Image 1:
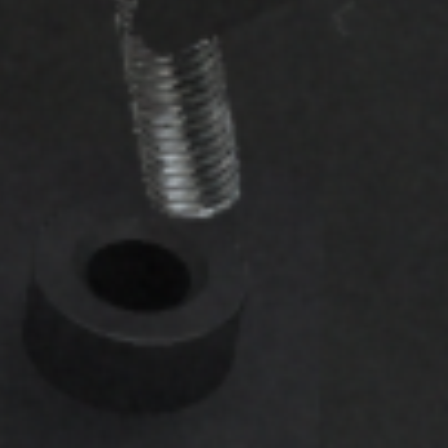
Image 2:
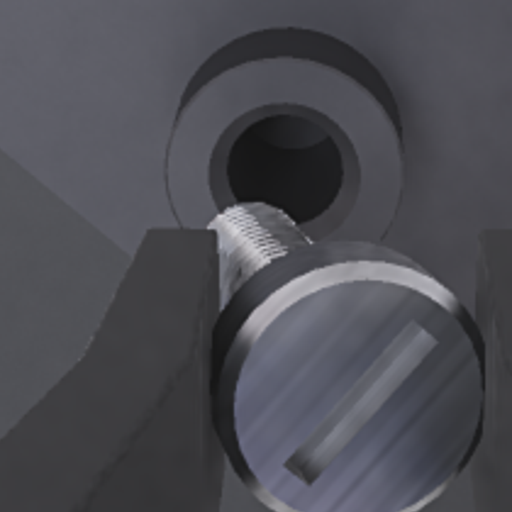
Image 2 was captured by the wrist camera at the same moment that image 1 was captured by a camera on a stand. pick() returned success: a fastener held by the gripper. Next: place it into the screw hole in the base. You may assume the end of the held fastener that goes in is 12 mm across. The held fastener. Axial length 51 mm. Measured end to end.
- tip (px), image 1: (195, 191)
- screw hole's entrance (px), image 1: (140, 264)
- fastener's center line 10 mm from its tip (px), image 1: (184, 128)
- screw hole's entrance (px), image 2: (284, 176)
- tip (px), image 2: (249, 254)
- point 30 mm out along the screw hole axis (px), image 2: (273, 279)
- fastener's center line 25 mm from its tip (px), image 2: (295, 315)
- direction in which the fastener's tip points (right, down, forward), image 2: [-0.22, -0.31, 0.93]
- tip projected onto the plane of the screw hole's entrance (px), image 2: (255, 210)
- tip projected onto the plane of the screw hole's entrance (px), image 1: (181, 268)

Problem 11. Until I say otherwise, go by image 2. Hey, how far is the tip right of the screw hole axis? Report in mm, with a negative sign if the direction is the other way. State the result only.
-2.8

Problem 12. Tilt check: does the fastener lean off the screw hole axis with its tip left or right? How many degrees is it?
12° left

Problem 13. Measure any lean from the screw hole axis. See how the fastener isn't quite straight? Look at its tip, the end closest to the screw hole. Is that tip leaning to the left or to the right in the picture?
Left

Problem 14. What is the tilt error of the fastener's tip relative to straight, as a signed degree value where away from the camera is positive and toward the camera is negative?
+10°

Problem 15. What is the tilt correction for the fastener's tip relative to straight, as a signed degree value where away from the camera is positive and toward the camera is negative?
-10°

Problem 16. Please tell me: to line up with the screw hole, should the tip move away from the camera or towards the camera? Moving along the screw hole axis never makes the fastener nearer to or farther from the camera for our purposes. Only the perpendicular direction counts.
towards

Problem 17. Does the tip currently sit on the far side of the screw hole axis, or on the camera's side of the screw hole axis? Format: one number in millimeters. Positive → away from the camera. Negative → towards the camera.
4.5

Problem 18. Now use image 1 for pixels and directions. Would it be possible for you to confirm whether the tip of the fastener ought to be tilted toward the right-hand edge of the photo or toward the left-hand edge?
It ought to be tilted toward the left-hand edge.

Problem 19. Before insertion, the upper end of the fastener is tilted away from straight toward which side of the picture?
Left

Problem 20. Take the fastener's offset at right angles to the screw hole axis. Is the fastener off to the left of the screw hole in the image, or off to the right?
It's off to the right.
